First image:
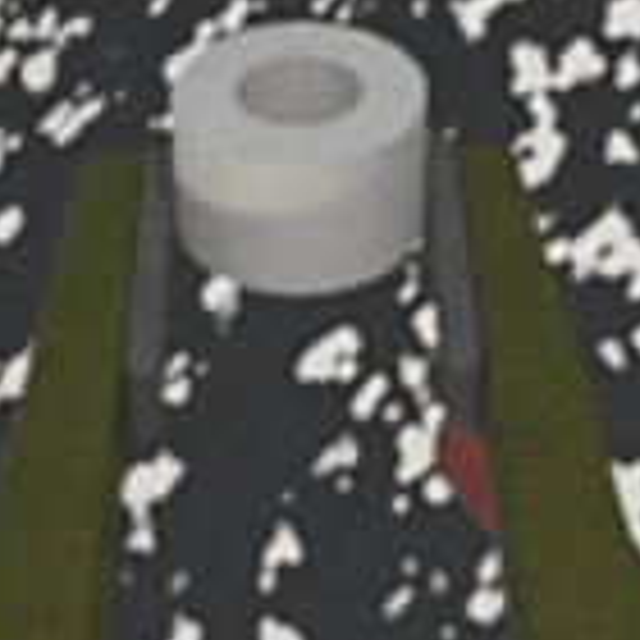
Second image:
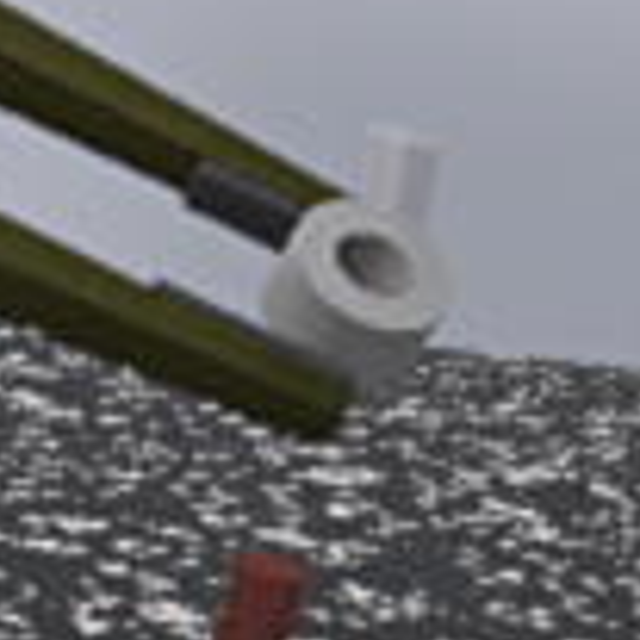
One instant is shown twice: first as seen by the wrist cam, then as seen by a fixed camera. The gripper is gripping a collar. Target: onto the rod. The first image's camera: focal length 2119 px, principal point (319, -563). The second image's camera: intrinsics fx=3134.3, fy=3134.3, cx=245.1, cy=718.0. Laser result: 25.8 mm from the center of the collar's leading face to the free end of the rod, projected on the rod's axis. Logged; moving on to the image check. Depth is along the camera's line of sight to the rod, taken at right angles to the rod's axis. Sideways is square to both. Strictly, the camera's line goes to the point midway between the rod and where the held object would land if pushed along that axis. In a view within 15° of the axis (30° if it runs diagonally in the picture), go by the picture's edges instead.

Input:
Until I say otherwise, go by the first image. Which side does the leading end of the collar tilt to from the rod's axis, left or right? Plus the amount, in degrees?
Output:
32° left
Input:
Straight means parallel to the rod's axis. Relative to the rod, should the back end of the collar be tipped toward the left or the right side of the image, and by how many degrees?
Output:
Toward the left side, 32 degrees
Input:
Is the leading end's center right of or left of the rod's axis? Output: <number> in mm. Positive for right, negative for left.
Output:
0.0
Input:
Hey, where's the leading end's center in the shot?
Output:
(300, 216)
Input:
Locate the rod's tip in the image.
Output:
(480, 434)
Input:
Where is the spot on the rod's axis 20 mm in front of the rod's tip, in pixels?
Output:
(343, 267)
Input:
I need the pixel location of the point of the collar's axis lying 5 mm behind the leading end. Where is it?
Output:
(299, 150)
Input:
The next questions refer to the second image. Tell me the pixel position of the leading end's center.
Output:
(336, 327)
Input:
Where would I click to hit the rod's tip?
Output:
(271, 565)
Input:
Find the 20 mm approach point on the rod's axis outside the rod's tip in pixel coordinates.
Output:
(322, 382)
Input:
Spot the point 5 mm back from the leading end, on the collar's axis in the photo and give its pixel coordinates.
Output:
(356, 295)
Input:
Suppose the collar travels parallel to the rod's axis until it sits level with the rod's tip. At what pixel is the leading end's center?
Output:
(271, 565)
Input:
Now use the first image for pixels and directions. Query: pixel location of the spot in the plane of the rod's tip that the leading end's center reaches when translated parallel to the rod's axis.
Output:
(480, 434)
